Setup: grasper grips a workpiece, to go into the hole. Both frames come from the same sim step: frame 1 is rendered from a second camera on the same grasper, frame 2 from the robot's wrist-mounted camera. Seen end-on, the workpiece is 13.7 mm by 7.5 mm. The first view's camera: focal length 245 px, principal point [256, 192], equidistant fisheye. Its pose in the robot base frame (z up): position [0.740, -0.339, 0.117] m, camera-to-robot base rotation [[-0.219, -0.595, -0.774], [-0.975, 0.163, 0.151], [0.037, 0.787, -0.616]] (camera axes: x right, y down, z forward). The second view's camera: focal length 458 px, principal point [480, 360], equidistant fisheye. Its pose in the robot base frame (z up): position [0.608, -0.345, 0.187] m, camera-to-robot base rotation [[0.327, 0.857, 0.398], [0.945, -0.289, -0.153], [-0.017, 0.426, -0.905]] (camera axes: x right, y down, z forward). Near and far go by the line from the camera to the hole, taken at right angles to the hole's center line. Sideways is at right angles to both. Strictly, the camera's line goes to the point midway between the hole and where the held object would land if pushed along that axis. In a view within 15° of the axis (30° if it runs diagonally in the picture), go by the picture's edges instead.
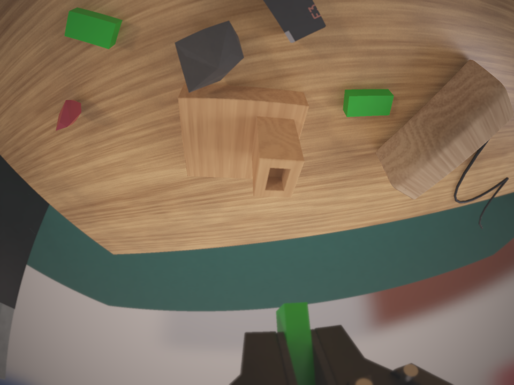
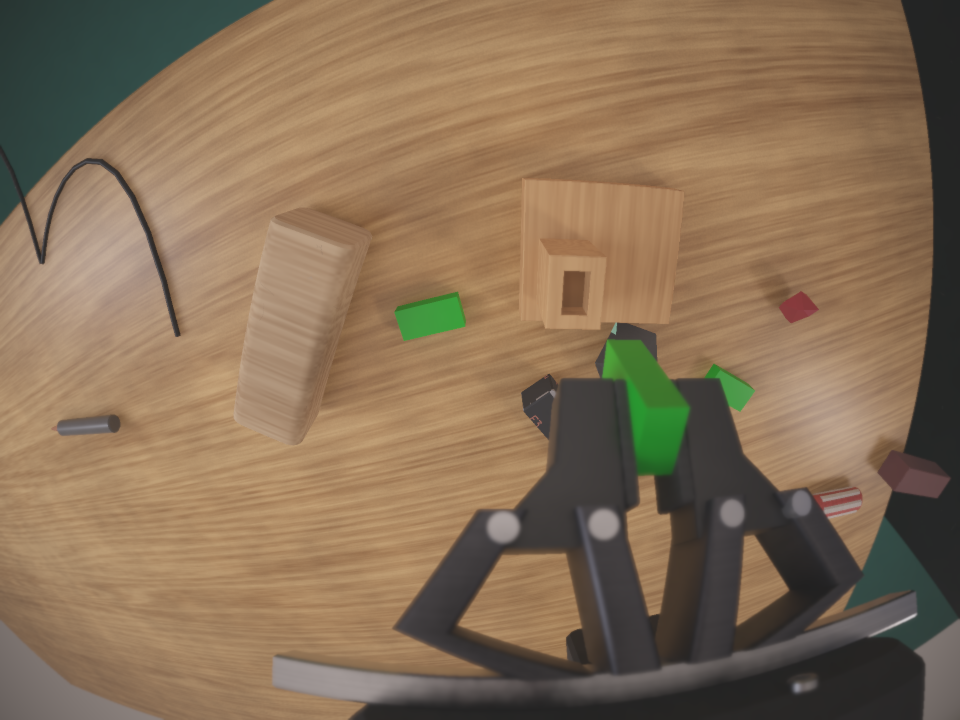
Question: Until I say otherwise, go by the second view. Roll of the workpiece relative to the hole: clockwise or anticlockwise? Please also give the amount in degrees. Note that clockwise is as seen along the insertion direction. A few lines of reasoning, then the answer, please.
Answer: Across its tip, its midline runs from [603, 369] to [636, 369]
Matched to the hole, that would run from [603, 369] to [636, 369]
So it's rolled about 0°
So: 0°
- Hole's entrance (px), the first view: [277, 180]
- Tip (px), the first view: [290, 307]
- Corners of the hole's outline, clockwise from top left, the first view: [270, 168], [290, 169], [283, 191], [265, 190]
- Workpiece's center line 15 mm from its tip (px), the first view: [294, 350]
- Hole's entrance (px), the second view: [576, 293]
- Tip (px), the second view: [620, 369]
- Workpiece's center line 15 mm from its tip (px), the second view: [639, 404]
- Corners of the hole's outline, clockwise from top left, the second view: [564, 270], [591, 271], [587, 315], [561, 315]
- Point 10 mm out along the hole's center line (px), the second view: [582, 303]
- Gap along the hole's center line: 55.2 mm
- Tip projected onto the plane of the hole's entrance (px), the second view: [575, 293]
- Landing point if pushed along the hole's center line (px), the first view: [277, 180]
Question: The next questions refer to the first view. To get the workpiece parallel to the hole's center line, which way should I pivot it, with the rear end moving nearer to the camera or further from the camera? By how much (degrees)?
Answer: 0°
